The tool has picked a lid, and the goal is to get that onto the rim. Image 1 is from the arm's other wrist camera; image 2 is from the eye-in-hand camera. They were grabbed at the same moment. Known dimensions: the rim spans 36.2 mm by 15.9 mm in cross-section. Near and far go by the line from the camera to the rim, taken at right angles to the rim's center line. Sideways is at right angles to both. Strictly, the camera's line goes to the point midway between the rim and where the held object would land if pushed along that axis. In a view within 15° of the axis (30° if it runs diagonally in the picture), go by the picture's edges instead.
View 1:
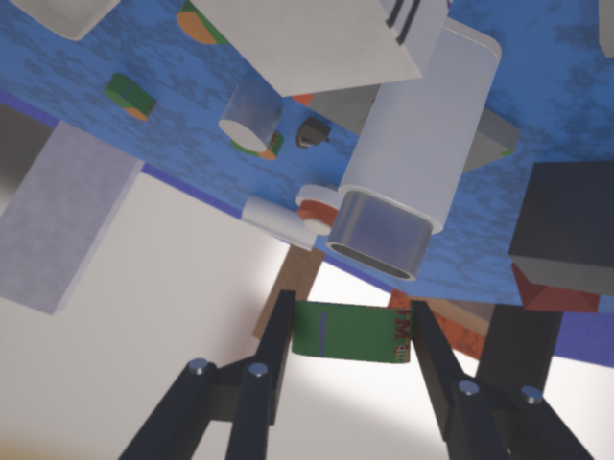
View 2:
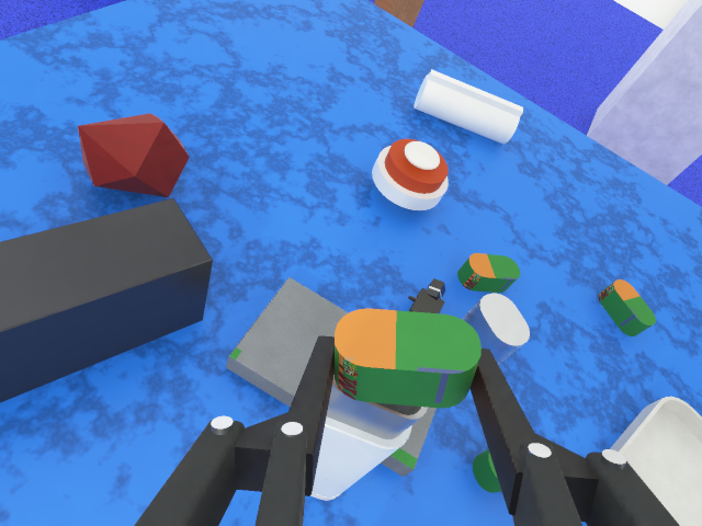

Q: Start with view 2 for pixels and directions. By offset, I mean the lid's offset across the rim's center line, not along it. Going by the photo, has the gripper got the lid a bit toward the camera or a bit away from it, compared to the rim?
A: A bit toward the camera, 3.2 mm.
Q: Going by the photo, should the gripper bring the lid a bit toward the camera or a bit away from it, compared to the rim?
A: A bit away from the camera, 3.2 mm.
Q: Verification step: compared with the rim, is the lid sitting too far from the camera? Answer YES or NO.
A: NO
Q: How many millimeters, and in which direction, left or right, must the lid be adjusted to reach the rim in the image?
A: 2.9 mm, left
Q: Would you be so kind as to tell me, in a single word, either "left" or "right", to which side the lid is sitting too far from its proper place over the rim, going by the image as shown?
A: right
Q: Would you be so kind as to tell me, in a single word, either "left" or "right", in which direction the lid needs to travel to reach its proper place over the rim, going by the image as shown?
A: left
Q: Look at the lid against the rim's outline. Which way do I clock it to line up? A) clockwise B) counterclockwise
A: A
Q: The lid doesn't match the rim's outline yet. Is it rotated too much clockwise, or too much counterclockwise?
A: It's rotated too much counterclockwise.
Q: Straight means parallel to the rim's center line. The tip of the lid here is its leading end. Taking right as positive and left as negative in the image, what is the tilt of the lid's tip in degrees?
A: 19°
